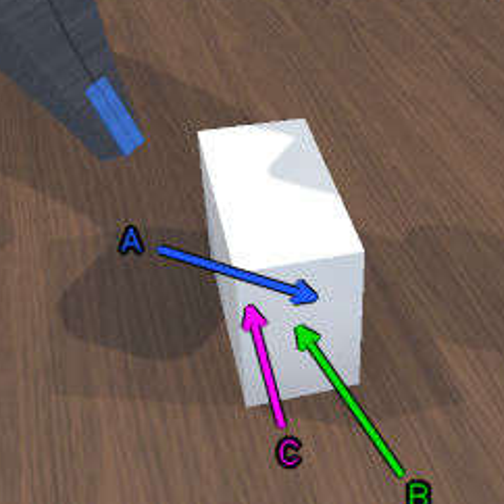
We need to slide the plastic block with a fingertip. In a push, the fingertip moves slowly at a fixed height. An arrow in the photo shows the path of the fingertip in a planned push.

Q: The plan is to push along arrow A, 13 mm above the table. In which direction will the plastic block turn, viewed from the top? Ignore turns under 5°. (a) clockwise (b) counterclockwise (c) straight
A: a
